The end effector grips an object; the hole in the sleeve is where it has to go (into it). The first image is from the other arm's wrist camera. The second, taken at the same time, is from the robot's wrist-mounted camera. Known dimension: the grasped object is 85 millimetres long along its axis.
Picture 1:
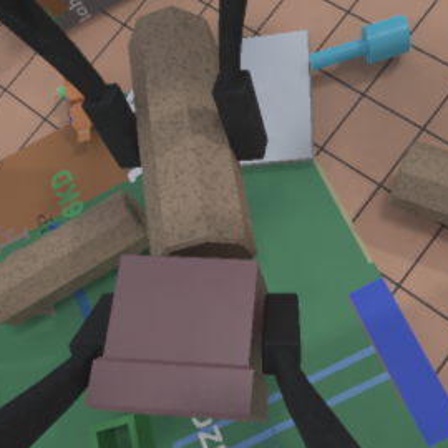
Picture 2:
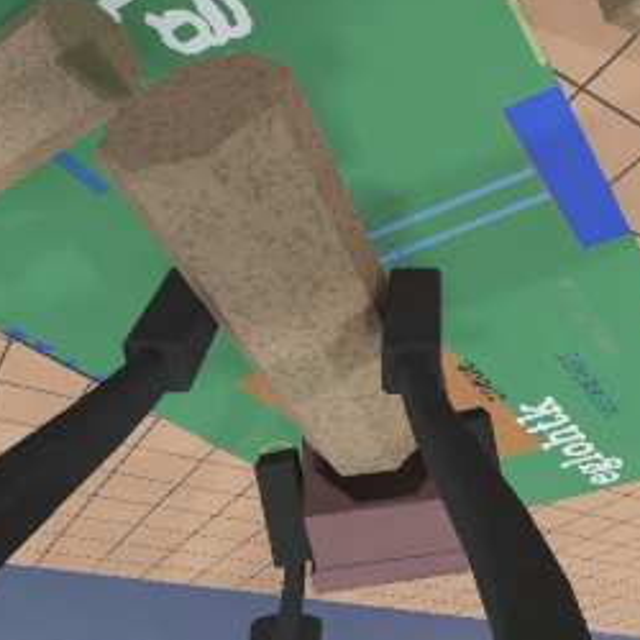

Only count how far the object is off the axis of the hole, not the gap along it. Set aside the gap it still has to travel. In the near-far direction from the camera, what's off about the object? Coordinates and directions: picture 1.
It's too far from the camera.
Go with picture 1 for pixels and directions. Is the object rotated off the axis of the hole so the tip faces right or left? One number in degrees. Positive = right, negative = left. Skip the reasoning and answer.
14
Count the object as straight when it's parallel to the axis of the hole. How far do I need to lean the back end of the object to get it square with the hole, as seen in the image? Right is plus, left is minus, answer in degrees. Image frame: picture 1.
14°
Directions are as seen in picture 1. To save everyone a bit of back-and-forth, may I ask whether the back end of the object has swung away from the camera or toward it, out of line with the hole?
Away
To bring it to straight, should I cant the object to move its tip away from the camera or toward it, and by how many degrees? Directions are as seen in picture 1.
Tip away from the camera, 5°
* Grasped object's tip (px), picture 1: [206, 263]
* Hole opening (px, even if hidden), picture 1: [204, 278]
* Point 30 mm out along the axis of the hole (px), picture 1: [216, 184]
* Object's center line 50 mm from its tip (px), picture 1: [185, 123]
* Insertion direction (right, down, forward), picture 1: [-0.07, 0.96, -0.29]
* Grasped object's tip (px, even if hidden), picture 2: [375, 416]
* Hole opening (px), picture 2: [379, 436]
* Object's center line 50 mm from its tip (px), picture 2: [287, 269]
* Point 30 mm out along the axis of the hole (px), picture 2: [371, 356]
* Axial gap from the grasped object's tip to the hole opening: 5 mm
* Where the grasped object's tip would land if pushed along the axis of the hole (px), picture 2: [376, 429]
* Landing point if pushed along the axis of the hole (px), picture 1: [204, 280]
